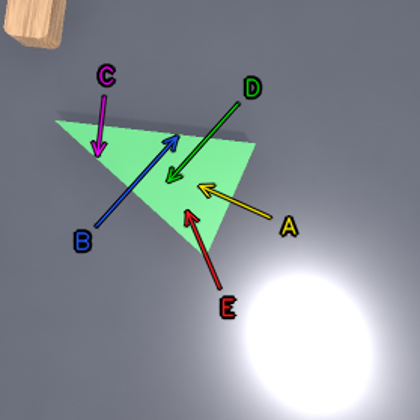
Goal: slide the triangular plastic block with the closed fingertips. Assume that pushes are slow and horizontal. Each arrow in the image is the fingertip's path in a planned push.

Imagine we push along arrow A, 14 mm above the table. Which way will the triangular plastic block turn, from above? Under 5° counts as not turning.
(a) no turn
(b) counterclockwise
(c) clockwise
a

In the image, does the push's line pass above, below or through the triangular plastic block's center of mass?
Through it

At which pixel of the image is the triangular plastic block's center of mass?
[172, 173]

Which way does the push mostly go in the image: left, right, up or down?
left

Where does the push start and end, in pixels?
From [270, 217] to [200, 186]
